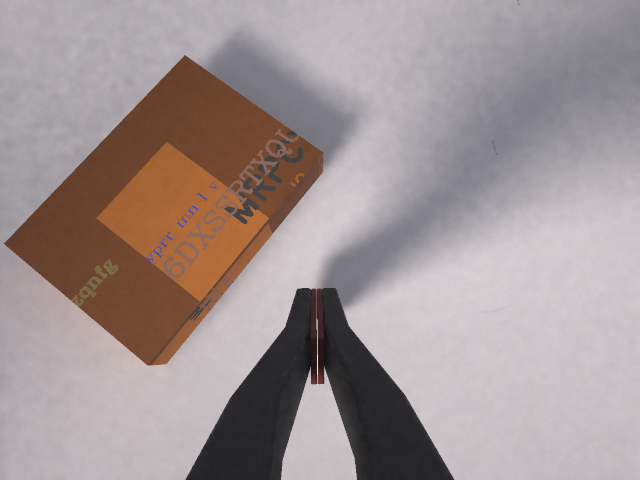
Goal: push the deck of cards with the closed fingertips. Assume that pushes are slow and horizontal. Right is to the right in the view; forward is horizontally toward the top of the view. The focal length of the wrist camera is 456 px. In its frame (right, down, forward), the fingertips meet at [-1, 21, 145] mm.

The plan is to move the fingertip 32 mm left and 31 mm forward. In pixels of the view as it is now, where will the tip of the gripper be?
[220, 213]

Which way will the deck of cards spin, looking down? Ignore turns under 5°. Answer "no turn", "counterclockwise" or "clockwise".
counterclockwise

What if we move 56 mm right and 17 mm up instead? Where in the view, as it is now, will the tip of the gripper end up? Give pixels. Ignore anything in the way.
[515, 300]

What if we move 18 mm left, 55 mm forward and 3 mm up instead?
[264, 144]

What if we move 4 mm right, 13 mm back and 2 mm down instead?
[329, 347]
